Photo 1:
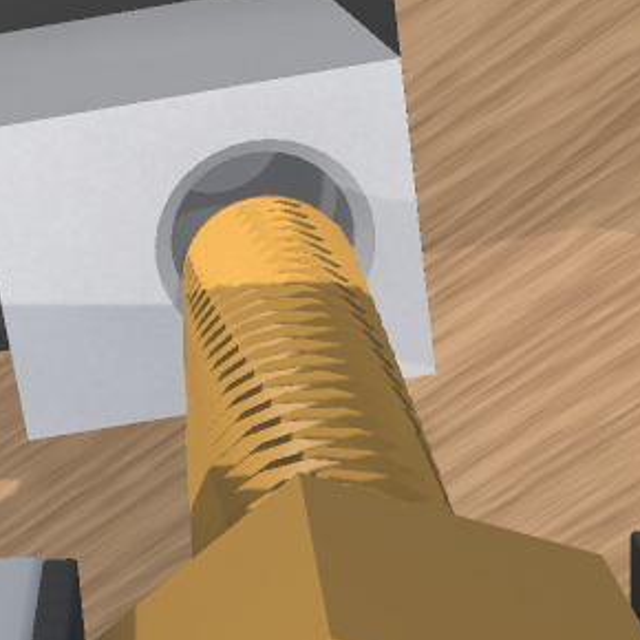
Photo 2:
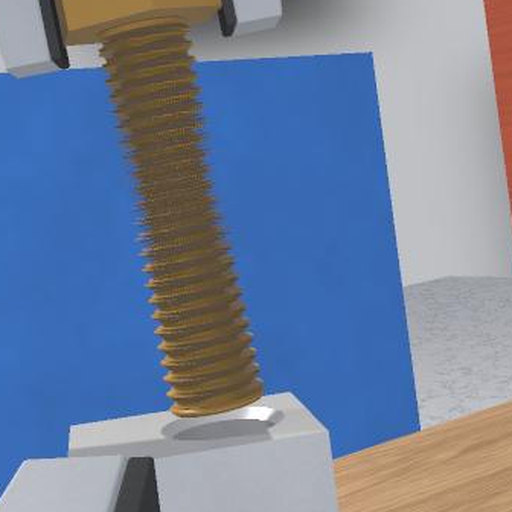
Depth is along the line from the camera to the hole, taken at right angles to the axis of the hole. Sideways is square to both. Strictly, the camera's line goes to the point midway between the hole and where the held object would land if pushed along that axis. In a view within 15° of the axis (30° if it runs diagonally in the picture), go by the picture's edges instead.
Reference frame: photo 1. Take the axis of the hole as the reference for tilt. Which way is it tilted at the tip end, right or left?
right

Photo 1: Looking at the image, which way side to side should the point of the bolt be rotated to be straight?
Left

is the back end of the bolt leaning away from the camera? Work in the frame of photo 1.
no

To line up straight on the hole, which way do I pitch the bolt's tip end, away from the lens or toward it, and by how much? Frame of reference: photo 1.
Toward the lens, 2°

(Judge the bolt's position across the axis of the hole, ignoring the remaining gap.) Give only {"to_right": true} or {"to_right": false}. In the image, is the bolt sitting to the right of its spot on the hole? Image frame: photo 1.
{"to_right": false}

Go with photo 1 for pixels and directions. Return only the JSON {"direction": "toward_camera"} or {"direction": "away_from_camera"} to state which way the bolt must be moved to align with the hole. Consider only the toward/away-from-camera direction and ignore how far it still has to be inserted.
{"direction": "toward_camera"}

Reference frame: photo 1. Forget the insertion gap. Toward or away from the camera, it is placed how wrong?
Too far away from the camera
